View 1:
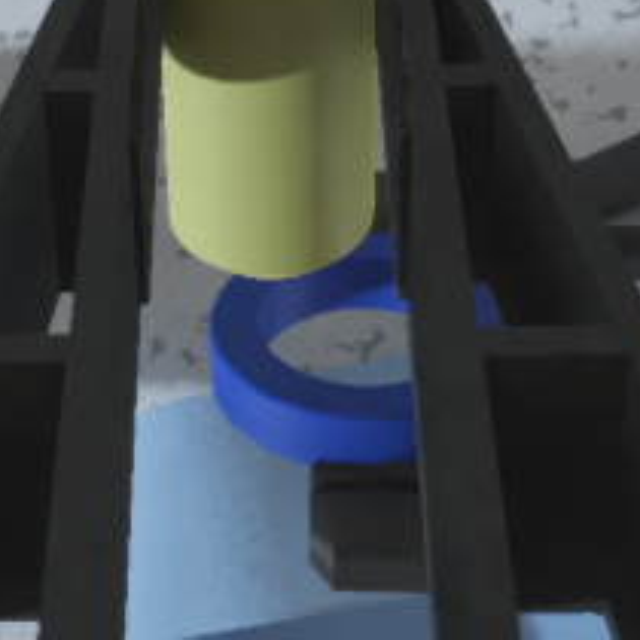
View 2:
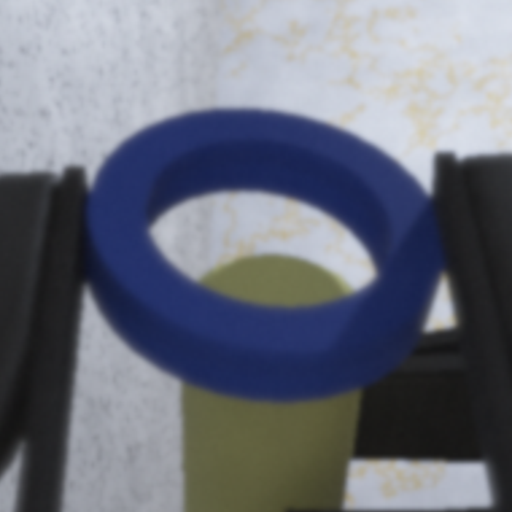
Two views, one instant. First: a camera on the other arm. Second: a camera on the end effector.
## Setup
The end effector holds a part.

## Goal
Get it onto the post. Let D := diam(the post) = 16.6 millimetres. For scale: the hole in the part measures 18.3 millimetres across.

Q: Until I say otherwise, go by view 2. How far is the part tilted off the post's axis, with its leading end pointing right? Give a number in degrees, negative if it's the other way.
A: -6
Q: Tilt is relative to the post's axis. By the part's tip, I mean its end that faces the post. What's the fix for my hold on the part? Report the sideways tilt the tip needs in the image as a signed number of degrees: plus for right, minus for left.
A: 6°
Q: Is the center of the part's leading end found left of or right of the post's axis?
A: left
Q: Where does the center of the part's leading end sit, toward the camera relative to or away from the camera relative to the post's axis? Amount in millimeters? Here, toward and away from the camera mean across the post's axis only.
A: toward, 7.8 mm
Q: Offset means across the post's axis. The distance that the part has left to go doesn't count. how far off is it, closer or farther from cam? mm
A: closer, 7.8 mm
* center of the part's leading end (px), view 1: [365, 318]
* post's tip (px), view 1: [271, 227]
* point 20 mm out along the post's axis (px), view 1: [274, 406]
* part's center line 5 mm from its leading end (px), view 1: [365, 366]
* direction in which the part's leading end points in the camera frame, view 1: [-0.01, -0.90, -0.43]
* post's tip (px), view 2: [275, 302]
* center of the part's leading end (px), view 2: [259, 270]
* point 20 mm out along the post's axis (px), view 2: [285, 120]
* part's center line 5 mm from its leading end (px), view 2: [268, 222]
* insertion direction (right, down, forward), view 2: [-0.06, 0.87, 0.49]
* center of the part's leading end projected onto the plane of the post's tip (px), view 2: [254, 368]
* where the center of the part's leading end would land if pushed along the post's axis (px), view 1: [366, 213]
